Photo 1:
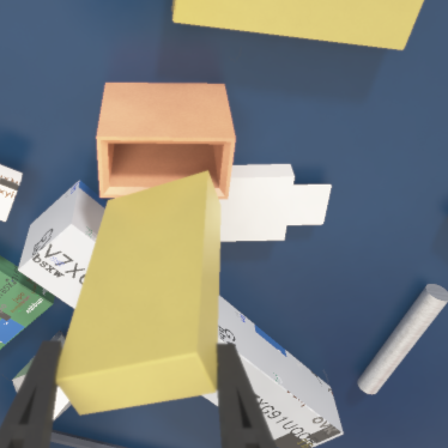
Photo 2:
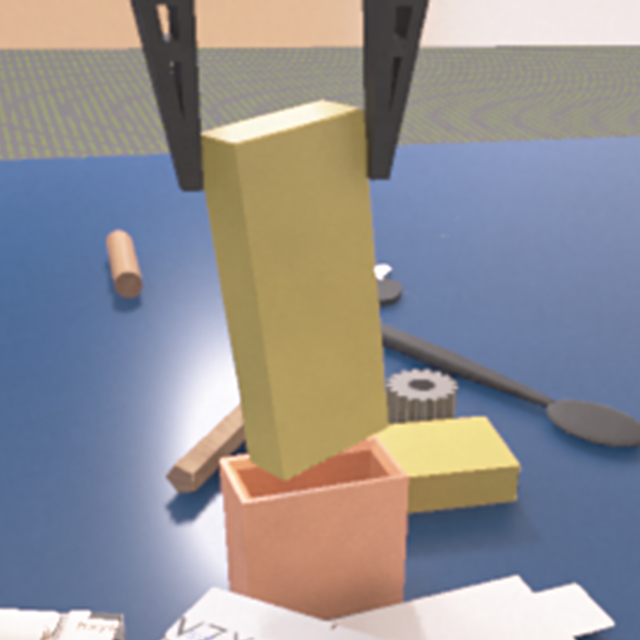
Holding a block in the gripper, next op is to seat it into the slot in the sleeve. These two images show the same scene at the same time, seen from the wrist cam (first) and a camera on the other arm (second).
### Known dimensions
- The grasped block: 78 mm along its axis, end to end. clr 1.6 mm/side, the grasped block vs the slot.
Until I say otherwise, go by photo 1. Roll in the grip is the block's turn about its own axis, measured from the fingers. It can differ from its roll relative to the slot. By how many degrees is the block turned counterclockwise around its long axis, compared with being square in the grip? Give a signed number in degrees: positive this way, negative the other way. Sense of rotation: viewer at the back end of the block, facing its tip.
23
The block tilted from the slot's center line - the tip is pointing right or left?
right
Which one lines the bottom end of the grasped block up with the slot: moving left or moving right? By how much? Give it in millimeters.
0.4 mm right
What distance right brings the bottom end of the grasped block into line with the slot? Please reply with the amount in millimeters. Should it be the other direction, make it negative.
0.4
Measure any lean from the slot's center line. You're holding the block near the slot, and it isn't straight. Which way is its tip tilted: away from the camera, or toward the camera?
away
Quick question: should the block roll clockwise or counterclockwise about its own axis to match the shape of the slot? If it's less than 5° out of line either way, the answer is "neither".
clockwise
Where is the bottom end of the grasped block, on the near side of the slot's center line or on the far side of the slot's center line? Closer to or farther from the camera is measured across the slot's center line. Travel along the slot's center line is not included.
far side
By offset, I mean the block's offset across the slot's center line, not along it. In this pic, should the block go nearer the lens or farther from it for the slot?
Nearer
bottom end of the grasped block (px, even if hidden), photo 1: [164, 202]
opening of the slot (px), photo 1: [164, 169]
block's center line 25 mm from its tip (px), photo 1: [156, 247]
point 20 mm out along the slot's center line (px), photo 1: [165, 203]
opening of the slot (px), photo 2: [314, 467]
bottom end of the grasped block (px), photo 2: [320, 446]
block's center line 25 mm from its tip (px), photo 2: [309, 354]
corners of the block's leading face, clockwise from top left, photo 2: [253, 464], [353, 415], [385, 429], [284, 480]
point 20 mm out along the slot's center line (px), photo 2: [313, 398]
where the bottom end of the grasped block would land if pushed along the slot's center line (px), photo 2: [321, 479]
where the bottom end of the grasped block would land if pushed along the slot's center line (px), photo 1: [163, 185]
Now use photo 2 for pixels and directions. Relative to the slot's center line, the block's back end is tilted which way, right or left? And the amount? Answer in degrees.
6° left
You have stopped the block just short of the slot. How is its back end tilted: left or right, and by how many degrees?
Left, 6°
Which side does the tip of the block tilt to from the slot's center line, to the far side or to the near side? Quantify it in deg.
0°
